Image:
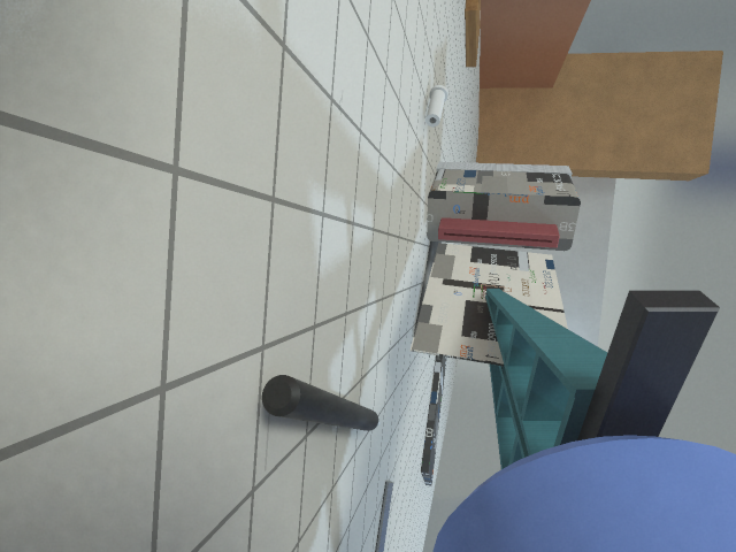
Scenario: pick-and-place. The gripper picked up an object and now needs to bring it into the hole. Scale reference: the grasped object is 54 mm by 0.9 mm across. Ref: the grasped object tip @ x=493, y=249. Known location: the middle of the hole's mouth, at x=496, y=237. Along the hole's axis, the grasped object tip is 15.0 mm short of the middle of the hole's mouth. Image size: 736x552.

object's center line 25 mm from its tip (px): x=493, y=274
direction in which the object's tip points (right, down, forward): [0.25, -0.49, 0.84]
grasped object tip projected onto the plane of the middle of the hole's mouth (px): x=494, y=236
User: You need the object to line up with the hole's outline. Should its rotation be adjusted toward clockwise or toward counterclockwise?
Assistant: It should be adjusted toward counterclockwise.
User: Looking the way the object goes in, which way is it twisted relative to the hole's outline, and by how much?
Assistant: Clockwise, 2°
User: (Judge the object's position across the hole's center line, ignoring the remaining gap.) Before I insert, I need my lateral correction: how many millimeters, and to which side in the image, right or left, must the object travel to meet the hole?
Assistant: 1.3 mm, right
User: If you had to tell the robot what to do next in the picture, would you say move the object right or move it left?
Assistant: I'd say move it right.
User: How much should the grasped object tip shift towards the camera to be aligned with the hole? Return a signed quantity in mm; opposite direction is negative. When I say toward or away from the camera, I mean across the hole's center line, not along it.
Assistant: -0.6
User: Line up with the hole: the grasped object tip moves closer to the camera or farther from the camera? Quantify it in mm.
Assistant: 0.6 mm farther
